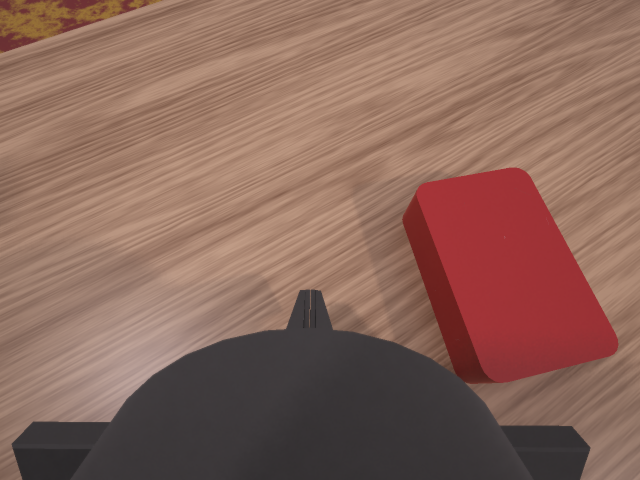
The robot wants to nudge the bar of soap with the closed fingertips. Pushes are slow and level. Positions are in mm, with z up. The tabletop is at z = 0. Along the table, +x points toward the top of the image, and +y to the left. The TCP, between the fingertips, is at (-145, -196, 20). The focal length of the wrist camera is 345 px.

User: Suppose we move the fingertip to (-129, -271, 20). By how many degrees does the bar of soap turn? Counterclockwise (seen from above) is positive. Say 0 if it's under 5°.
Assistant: 0
